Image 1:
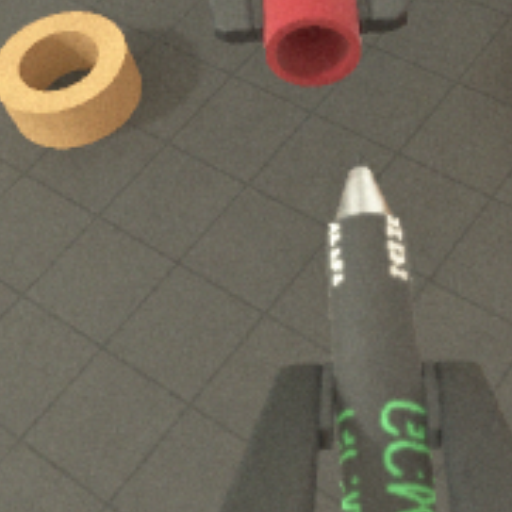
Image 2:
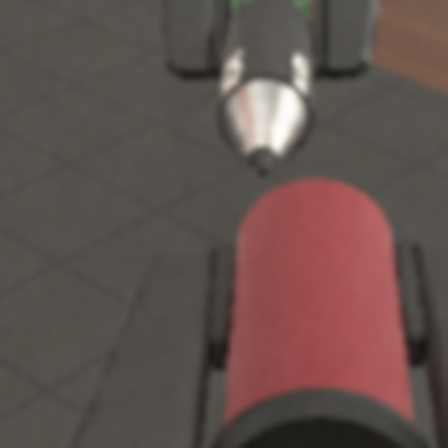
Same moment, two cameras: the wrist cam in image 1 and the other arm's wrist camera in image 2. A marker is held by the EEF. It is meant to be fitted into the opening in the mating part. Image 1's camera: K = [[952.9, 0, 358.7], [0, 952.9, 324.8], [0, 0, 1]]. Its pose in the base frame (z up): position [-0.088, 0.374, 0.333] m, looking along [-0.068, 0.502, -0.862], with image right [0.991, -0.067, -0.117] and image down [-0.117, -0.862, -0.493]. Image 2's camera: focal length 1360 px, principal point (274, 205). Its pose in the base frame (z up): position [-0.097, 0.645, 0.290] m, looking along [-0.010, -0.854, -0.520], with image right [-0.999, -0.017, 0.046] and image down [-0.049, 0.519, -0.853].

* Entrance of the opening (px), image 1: (313, 53)
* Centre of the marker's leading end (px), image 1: (358, 155)
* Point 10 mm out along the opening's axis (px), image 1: (316, 94)
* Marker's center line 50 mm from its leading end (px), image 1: (381, 410)
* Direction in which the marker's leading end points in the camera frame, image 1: [-0.07, -0.89, 0.46]
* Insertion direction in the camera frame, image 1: [-0.07, -0.89, 0.46]
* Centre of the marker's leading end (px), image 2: (262, 172)
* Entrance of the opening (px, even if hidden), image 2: (314, 247)
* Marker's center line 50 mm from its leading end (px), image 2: (269, 36)
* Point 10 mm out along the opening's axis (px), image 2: (313, 207)
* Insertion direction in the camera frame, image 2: [-0.01, 0.48, -0.88]
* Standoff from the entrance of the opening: 2.34 cm
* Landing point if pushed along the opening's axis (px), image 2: (258, 261)
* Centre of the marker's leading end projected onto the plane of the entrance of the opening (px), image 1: (349, 57)

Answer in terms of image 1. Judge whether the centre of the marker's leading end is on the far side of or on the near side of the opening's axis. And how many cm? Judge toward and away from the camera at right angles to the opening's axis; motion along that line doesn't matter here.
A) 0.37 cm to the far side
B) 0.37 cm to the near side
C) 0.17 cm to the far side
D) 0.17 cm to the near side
C

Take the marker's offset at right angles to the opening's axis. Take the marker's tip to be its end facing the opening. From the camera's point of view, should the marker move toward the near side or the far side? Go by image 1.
Toward the near side.

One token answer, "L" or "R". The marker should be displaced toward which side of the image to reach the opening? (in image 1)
L

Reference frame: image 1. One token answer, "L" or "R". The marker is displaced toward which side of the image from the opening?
R
